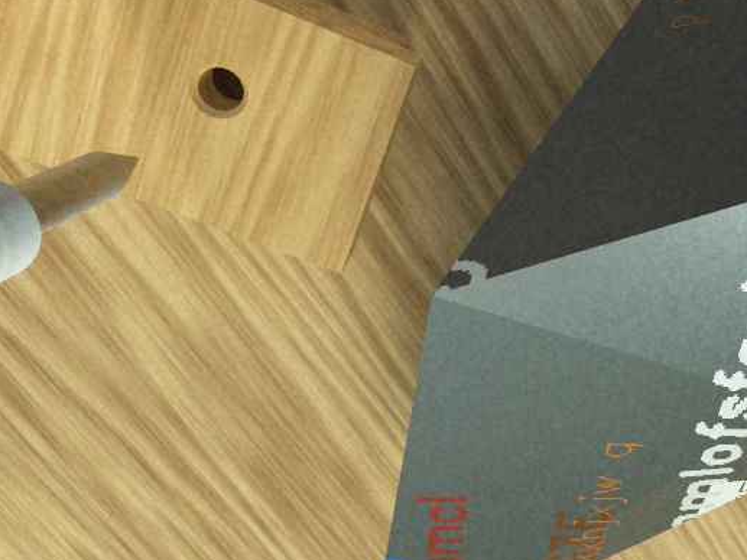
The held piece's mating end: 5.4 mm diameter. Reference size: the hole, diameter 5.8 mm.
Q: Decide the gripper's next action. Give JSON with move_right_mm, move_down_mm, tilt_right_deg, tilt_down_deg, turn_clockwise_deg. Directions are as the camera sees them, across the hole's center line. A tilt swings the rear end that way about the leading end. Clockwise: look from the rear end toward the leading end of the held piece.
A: {"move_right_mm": 5.2, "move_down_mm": -4.2, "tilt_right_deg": 3, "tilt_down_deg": 5, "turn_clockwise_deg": 0}
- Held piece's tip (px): [135, 159]
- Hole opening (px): [218, 90]
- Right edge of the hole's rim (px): [241, 90]
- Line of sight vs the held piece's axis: 28 degrees
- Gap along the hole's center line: 16.3 mm
